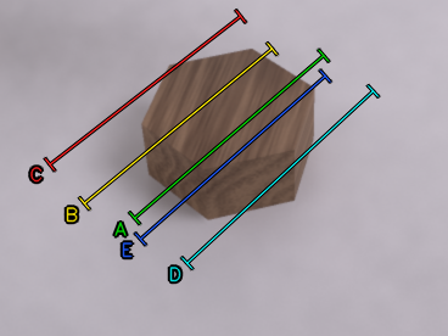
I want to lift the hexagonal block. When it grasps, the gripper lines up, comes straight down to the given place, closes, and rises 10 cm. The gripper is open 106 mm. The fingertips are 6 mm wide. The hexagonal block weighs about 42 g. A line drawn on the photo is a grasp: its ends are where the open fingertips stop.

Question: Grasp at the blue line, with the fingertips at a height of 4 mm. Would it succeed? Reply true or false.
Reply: true
